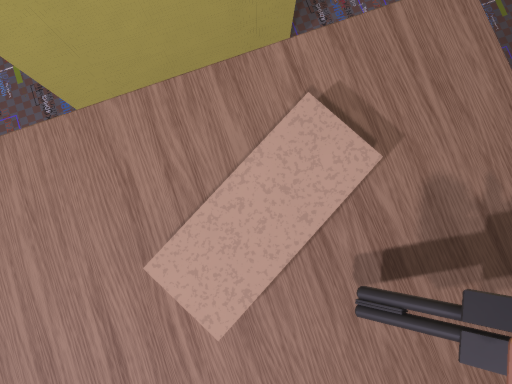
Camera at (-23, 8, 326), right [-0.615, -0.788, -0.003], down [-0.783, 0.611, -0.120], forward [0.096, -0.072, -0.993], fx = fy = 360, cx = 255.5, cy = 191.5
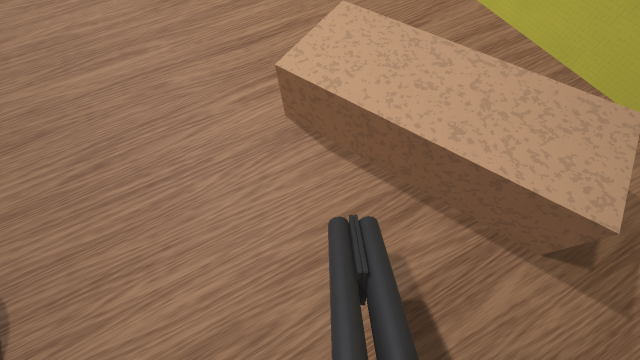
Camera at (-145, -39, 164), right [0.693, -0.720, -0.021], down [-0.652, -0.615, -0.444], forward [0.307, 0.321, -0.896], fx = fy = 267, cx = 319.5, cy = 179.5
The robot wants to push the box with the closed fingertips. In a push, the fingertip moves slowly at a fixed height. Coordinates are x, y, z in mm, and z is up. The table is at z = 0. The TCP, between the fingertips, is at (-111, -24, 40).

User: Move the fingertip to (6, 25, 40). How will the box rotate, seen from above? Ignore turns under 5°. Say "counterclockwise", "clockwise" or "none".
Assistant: clockwise

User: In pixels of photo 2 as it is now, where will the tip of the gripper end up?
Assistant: (412, 55)

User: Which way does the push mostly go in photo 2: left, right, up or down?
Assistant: up

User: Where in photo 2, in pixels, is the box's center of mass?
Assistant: (431, 114)

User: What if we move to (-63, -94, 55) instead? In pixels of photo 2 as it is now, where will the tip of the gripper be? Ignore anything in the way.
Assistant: (571, 253)

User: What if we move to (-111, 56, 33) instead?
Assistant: (248, 141)

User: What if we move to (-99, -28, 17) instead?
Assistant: (368, 231)

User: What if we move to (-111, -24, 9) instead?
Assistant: (347, 245)

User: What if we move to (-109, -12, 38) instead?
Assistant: (335, 212)

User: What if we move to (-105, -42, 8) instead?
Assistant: (378, 259)

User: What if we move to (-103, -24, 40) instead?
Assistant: (363, 218)
